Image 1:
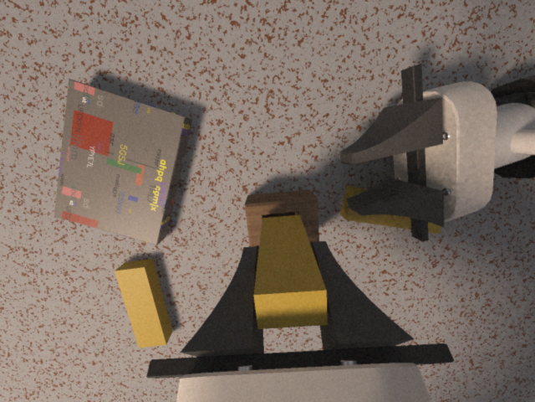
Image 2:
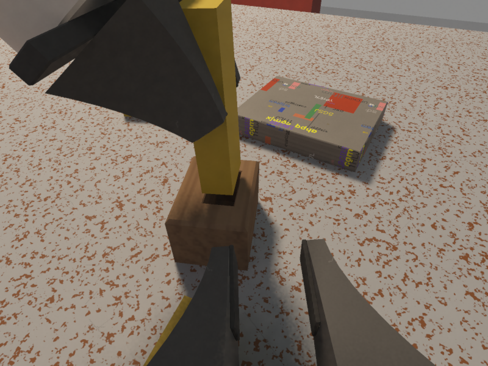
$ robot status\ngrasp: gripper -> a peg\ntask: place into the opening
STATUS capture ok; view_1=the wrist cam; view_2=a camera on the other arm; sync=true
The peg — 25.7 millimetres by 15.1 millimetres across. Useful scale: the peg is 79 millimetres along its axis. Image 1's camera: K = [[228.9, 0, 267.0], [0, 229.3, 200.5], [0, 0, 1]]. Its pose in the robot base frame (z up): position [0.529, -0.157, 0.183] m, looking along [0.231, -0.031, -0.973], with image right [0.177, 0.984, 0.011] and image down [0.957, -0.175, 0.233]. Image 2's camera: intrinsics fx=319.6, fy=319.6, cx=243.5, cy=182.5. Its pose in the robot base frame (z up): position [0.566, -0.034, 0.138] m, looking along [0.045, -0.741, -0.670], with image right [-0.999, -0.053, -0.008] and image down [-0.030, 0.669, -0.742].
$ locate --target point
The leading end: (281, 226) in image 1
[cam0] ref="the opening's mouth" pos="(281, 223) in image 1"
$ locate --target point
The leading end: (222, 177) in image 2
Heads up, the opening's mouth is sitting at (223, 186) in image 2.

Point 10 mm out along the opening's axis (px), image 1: (282, 228)
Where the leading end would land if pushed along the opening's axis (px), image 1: (281, 223)
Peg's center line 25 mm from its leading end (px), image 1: (283, 242)
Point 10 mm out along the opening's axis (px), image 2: (222, 171)
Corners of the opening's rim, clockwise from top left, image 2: (213, 169), (241, 171), (233, 205), (202, 202)
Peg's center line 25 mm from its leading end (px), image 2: (217, 134)
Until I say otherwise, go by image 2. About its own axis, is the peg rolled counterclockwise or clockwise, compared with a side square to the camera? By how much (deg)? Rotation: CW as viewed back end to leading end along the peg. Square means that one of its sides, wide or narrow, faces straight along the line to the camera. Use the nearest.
15° clockwise
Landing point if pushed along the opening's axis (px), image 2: (223, 186)
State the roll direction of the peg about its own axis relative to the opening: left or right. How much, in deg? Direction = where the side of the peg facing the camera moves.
0°
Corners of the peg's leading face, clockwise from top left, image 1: (262, 217), (299, 214), (301, 235), (264, 238)
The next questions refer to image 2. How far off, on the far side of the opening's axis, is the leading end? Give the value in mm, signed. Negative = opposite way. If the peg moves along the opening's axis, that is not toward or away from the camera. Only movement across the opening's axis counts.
0.0
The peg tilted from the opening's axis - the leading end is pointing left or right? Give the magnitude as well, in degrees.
2° right
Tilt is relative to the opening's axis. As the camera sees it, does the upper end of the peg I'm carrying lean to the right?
No
